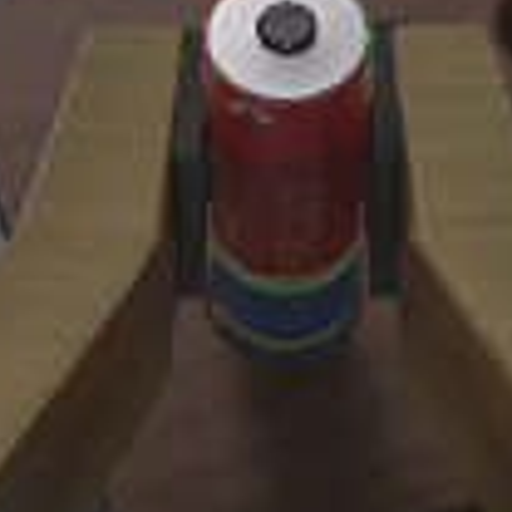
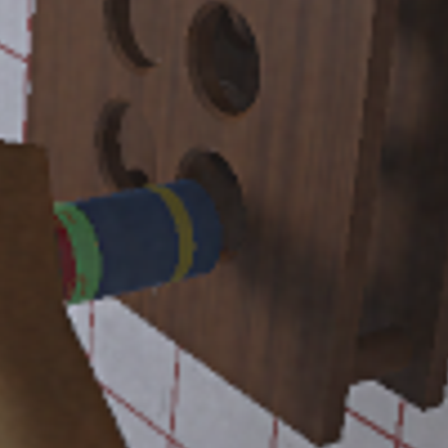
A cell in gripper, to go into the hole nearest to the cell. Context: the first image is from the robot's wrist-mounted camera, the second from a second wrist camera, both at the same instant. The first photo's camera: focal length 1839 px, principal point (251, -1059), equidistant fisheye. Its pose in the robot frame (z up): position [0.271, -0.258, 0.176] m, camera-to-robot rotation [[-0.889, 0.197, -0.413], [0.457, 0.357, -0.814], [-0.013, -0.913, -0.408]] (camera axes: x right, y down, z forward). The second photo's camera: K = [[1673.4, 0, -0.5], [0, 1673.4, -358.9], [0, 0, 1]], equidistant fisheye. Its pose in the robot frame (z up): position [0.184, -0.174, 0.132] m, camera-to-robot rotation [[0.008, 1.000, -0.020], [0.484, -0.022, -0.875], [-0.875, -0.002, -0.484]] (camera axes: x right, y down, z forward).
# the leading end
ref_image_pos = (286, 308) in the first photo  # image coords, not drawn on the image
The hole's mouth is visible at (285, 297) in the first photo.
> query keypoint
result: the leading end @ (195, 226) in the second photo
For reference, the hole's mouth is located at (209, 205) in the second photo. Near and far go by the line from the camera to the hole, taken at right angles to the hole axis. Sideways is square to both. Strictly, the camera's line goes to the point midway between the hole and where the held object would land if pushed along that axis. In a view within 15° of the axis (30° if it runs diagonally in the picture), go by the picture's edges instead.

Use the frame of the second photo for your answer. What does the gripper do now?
Move the cell 2.0 mm toward the top of the picture and 1.7 mm to the far side. Then guide it straight in.
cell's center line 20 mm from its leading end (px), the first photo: (287, 203)
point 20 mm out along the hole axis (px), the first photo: (285, 193)
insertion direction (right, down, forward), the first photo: [0.01, 0.91, 0.41]
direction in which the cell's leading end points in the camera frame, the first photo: [0.01, 0.91, 0.41]
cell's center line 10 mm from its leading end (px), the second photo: (115, 244)
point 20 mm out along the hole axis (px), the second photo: (48, 238)
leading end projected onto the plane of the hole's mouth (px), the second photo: (221, 220)
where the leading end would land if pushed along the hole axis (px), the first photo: (286, 324)

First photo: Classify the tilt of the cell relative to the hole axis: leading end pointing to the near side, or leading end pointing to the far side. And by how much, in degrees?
0°
